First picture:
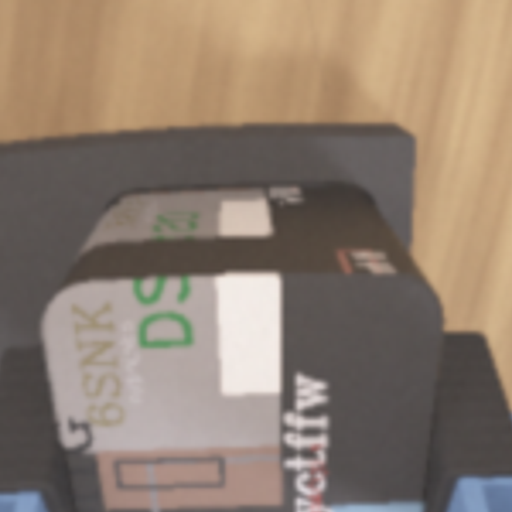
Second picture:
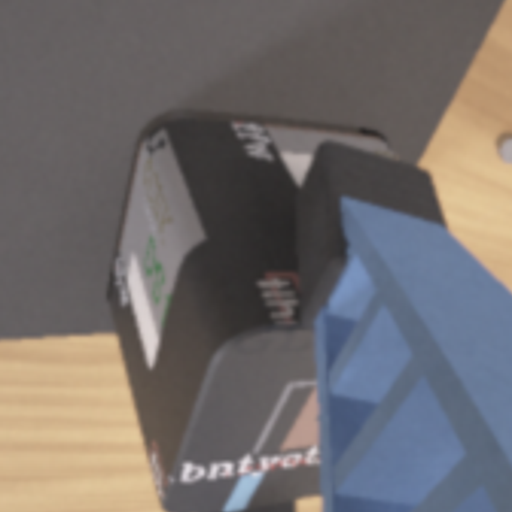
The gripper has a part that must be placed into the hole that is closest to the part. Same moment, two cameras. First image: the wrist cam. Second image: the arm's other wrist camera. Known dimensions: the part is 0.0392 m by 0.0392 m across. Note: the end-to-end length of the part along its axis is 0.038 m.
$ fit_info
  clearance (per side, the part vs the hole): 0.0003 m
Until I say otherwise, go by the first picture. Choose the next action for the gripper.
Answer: It's lined up and straight, so guide it straight in.
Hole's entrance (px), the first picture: (243, 313)
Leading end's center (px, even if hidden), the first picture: (243, 318)
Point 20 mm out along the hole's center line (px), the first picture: (245, 373)
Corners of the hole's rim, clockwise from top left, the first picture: (97, 191), (380, 181), (369, 424), (125, 432)
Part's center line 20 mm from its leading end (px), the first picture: (245, 379)
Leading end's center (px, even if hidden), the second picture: (245, 229)
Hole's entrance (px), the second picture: (244, 224)
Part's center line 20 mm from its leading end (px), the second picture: (287, 324)
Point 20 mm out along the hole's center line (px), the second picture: (285, 316)
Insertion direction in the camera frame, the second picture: [-0.33, -0.79, 0.51]
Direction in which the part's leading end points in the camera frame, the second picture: [-0.33, -0.79, 0.51]
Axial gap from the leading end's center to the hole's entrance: 1.4 mm
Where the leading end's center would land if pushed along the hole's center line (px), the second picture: (243, 224)
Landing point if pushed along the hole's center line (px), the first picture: (243, 315)
